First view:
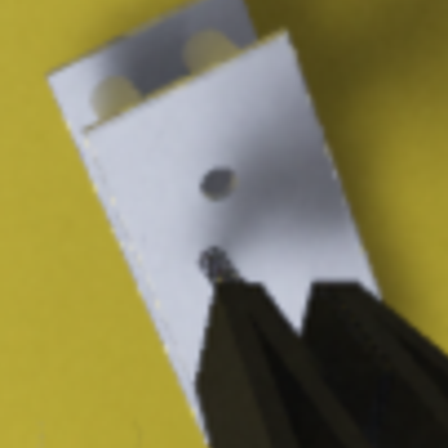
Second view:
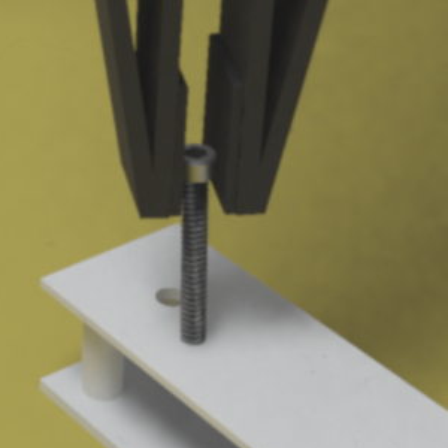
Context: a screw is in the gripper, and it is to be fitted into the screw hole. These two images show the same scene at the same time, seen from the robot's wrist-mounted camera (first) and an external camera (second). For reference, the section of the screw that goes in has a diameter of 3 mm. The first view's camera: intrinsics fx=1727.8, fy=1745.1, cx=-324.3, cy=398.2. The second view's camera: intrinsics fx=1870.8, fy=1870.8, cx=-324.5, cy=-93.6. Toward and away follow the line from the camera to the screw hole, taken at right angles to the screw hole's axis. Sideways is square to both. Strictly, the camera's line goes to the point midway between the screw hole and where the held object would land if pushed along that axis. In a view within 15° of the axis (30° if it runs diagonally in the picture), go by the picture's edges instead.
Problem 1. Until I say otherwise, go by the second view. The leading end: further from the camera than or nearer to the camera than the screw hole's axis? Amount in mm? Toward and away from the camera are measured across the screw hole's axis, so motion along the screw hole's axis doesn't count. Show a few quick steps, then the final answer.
The second view: leading end at [192, 339], screw hole at [171, 297]
The first view: leading end at [211, 259], screw hole at [218, 184]
Let g be the gap along the axis, d the offset away from the second view's camera, and s the offset to the right in the second view
s ≈ 2.7 mm
In the second view it looks -4.5 mm out along the axis: 0.81 g + 0.59 d = -4.5
In the first view it looks 5.8 mm out along the axis: 0.52 g - 0.48 d + 0.71 s = 5.8
Solving: g = 0.2 mm, d = -7.9 mm
Answer: 7.9 mm nearer
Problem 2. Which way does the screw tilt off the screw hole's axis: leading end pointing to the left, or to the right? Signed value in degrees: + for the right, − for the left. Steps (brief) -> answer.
Leading end at [192, 339]
20 mm back along its center line: [195, 189]
If it were straight, that would be at [199, 191]
The difference has a component of 4.9 px to the left
At about 9.42 px/mm, that's 4.9 / 9.42 = 0.5 mm
Its tail end leans asin(0.5 / 20) = 1° that way, so its leading end points to the right
Answer: 1
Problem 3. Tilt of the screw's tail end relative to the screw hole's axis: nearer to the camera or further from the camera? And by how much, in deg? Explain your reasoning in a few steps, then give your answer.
If it were straight, the screw would be seen about 53° from end-on
It's seen about 54° from end-on
Its tail end leans 54 - 53 = 1° further from the camera, so its leading end points nearer to the camera
Answer: 1 degree further
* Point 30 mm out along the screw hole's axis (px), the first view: [327, 327]
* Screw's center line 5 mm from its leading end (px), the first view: [225, 280]
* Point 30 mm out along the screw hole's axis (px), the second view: [180, 77]
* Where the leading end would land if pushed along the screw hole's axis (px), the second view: [192, 340]
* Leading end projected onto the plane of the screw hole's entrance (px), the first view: [210, 258]
